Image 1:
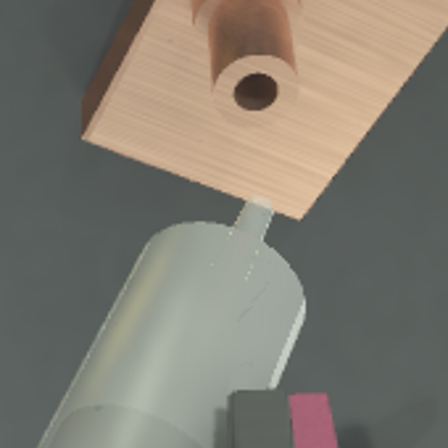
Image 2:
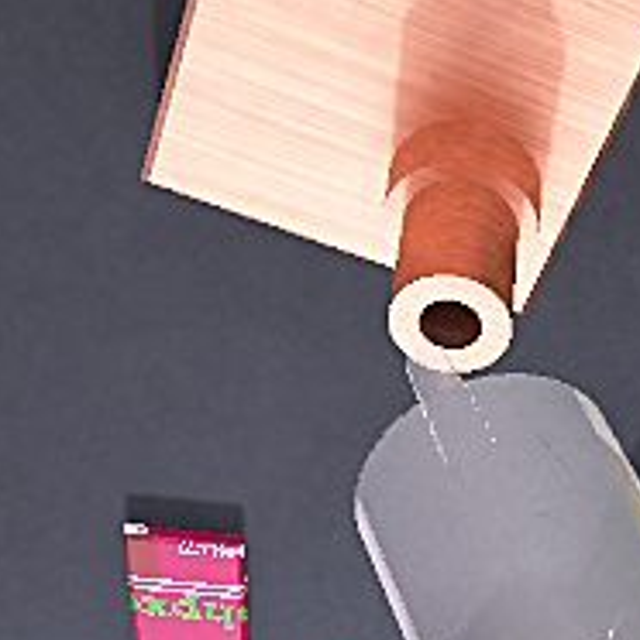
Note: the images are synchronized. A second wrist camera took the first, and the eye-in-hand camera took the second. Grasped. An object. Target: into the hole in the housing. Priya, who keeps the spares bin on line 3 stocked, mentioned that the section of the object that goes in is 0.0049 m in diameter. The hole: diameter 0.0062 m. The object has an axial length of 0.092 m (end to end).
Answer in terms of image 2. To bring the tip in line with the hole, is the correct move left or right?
Right
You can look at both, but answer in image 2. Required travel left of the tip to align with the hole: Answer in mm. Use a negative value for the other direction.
-2
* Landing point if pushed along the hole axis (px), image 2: [439, 259]
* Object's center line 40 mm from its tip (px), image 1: [157, 424]
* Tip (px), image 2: [427, 362]
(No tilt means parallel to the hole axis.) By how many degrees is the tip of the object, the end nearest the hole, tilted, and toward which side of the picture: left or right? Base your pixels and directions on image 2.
21° to the left
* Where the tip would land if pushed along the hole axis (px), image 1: [252, 139]
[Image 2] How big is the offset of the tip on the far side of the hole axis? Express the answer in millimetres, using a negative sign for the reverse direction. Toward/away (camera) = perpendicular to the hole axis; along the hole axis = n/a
-8
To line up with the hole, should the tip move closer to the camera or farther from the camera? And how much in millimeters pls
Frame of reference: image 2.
Farther, 8 mm
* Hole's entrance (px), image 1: [256, 92]
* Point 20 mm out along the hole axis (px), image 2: [434, 470]
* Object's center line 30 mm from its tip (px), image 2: [539, 590]
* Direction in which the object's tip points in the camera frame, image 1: [0.37, -0.76, 0.53]
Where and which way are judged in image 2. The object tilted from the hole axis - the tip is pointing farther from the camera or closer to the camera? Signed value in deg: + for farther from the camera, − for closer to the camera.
6
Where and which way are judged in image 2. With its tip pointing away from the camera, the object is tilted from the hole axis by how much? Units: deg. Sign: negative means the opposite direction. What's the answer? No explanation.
6
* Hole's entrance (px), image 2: [450, 325]
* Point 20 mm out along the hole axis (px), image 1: [267, 189]
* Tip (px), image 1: [260, 207]
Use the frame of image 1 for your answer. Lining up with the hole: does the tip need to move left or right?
Right
